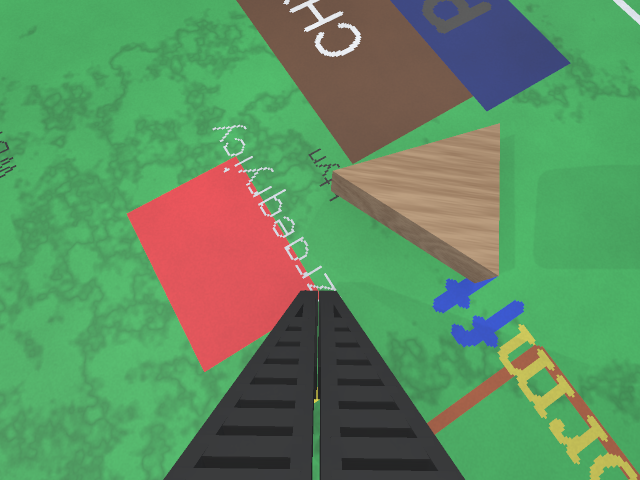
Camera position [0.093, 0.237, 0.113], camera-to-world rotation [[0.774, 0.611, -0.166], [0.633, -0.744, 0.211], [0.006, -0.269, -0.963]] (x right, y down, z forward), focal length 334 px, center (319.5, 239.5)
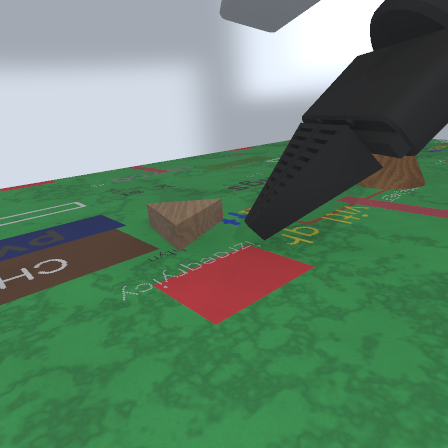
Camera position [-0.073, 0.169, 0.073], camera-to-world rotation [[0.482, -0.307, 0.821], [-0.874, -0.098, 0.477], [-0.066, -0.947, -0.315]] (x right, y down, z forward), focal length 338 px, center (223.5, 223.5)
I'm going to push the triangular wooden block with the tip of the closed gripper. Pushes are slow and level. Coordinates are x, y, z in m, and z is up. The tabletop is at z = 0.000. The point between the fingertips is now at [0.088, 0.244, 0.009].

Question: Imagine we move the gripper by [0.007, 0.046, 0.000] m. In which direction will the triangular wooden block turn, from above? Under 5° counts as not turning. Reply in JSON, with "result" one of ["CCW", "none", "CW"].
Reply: {"result": "none"}

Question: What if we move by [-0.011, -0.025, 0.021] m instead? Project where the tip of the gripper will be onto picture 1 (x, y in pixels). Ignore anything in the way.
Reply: [216, 351]

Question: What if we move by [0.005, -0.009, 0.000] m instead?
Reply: [312, 338]

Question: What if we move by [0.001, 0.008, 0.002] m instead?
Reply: [336, 286]
